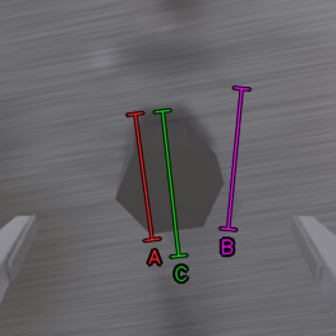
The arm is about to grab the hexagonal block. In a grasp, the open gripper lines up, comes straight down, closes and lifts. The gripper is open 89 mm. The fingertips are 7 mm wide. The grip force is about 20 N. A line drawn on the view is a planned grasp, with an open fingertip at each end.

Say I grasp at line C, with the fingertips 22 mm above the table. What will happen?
It's held firmly, and lifts cleanly.
